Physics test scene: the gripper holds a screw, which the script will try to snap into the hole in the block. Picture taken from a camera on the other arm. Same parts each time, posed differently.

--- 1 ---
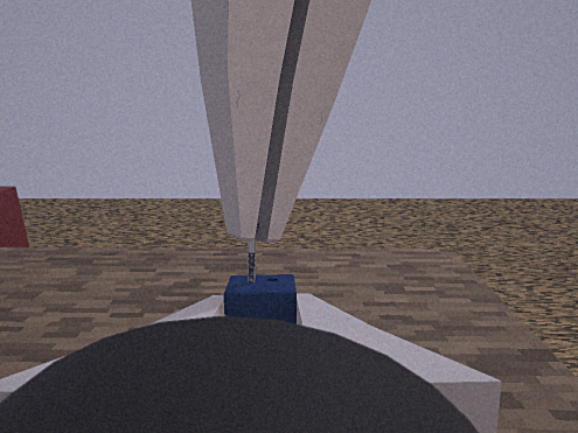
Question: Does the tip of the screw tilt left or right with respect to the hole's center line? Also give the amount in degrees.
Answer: Left, 3°

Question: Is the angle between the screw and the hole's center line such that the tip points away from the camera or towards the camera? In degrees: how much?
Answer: Away, 2°

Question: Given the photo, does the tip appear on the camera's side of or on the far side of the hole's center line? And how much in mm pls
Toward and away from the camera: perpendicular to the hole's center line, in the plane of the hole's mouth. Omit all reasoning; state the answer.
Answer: Camera's side, 2.1 mm

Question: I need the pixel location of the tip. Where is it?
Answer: (251, 281)

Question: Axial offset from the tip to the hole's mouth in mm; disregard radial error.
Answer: 0.2 mm

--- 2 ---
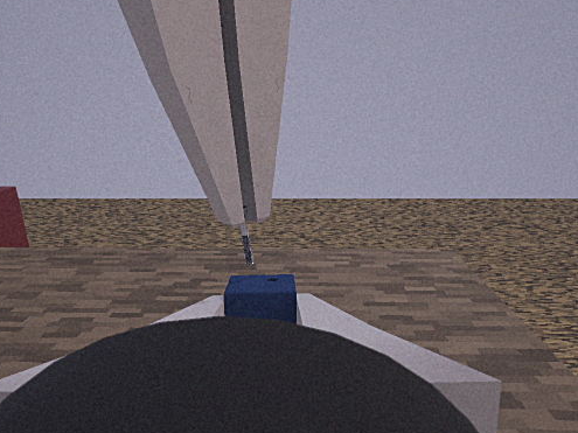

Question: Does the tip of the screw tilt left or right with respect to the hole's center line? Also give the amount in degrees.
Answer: Right, 7°

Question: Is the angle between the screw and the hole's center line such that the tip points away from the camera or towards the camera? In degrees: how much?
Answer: Away, 3°

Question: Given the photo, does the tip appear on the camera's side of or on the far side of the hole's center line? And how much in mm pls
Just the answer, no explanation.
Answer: Far side, 2.4 mm

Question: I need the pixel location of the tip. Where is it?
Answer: (249, 263)

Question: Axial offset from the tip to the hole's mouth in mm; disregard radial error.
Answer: 5.7 mm

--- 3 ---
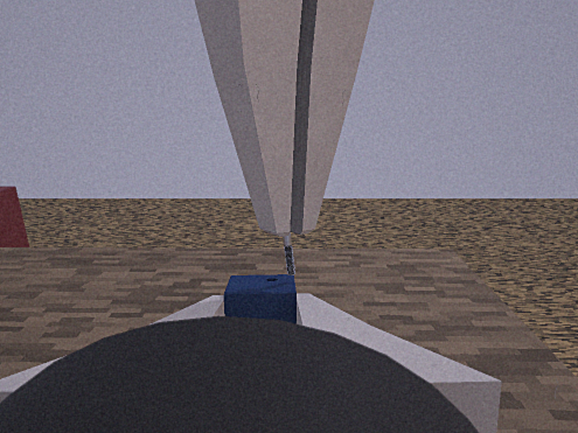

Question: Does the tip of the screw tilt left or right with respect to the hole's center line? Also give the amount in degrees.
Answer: Right, 6°

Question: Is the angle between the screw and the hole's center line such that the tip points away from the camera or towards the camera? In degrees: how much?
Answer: Away, 4°

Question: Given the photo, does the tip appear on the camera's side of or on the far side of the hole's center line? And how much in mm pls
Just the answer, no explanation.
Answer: Camera's side, 3.7 mm

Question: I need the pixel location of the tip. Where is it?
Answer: (291, 274)

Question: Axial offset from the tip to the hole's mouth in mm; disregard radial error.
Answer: 2.9 mm

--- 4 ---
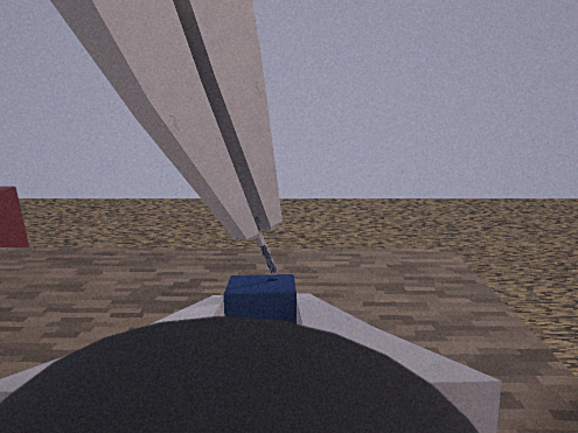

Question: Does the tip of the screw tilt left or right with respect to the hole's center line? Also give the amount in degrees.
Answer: Right, 21°

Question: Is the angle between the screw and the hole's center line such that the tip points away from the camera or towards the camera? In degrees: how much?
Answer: Away, 3°

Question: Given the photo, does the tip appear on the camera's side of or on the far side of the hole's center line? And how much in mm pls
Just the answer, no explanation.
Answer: Camera's side, 0.6 mm

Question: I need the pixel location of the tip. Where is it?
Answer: (274, 272)

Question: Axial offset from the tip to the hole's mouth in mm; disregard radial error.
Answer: 3.0 mm

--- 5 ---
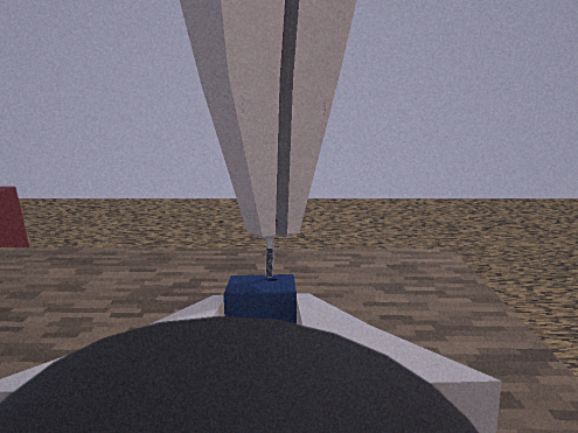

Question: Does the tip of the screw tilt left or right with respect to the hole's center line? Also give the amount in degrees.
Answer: Left, 3°

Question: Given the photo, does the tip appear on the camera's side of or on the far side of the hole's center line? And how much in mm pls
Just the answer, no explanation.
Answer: Far side, 2.5 mm

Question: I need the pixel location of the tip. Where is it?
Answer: (269, 276)

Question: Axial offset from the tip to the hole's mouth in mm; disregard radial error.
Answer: 0.7 mm

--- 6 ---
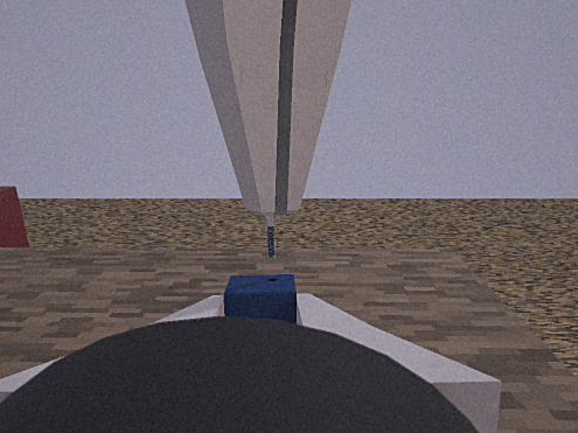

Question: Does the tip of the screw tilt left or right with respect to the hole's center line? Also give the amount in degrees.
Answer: 0°

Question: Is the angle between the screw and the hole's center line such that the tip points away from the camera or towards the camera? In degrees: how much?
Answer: 0°

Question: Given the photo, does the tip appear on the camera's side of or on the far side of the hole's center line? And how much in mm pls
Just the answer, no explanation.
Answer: 0.0 mm

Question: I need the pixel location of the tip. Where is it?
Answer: (271, 256)

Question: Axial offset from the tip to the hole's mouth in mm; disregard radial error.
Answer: 8.8 mm

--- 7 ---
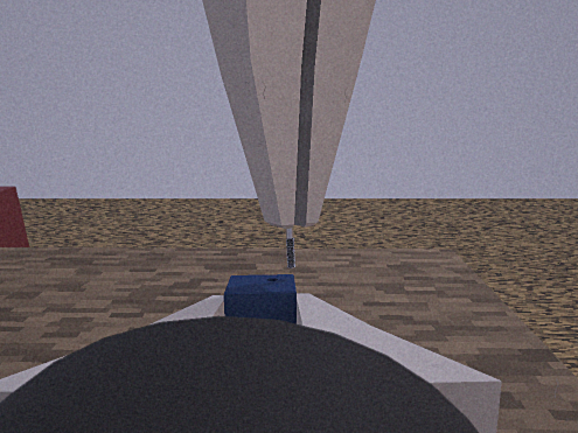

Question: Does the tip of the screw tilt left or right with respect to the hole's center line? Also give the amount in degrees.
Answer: Right, 2°

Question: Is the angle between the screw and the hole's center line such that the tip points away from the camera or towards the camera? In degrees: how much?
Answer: Away, 1°

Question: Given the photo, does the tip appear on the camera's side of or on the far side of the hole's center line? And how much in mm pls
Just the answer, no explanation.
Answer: Far side, 1.5 mm

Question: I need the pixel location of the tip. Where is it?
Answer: (291, 267)

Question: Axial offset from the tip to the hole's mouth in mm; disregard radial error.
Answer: 4.3 mm

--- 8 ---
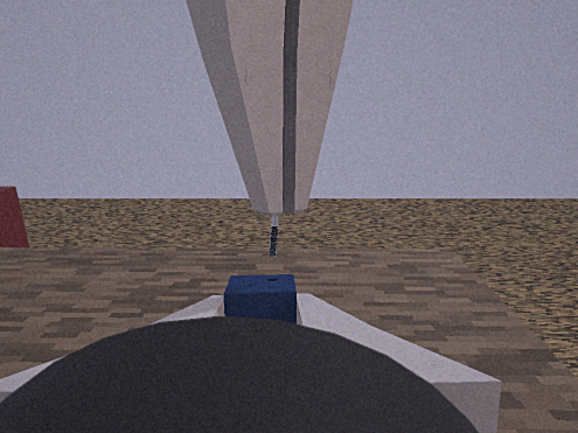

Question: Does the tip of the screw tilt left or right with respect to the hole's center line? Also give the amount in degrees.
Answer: Left, 6°

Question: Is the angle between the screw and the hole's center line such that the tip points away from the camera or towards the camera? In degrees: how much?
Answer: Towards, 3°

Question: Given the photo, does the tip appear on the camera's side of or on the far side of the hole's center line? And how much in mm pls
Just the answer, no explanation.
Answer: Far side, 0.1 mm

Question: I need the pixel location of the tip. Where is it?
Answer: (272, 256)

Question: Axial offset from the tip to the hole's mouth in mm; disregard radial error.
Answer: 8.8 mm
